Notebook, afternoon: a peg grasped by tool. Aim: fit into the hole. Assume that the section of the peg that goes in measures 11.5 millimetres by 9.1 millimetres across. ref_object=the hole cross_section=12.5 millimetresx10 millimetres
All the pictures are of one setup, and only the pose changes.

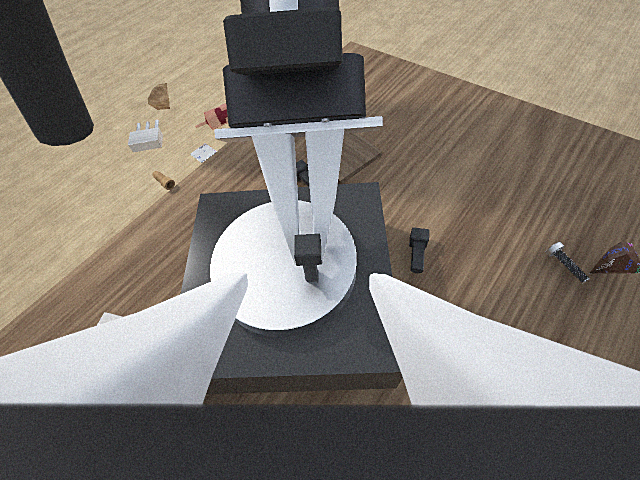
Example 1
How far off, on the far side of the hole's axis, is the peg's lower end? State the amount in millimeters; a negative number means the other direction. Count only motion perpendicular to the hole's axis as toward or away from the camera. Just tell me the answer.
0.0
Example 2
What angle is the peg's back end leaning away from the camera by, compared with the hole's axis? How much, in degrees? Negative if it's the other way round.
0.0
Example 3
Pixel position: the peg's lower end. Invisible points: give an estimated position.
(313,275)
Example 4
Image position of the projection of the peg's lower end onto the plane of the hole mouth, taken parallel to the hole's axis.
(313,276)
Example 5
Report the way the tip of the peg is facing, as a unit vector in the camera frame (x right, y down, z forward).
[0.08, 0.53, 0.84]

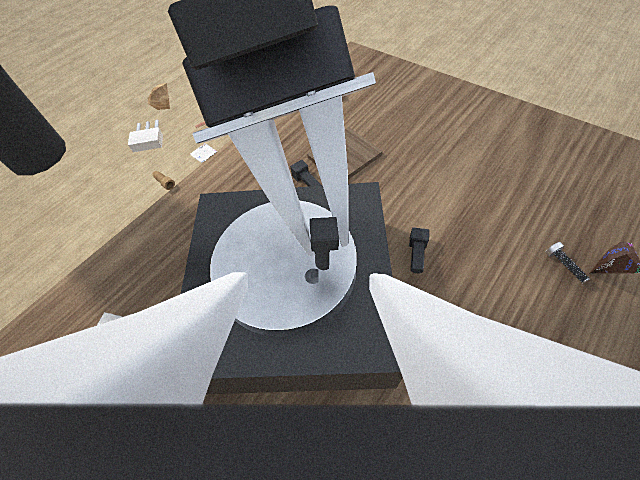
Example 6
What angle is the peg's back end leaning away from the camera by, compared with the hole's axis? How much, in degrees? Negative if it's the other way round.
-0.6
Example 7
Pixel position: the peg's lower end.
(323,263)
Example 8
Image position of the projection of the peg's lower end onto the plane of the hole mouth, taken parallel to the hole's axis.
(325,275)
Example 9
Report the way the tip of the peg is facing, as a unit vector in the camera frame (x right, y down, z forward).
[0.02, 0.53, 0.85]

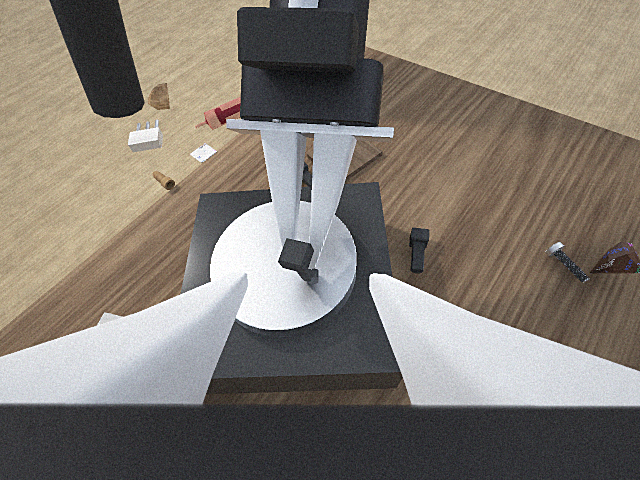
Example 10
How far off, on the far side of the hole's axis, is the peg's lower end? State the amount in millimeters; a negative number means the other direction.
0.0
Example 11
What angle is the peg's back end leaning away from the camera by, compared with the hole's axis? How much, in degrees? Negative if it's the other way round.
-6.9
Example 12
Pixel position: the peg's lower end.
(308,274)
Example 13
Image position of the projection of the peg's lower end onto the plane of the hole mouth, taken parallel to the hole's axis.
(309,277)
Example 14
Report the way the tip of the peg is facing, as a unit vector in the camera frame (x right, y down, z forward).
[0.20, 0.40, 0.90]
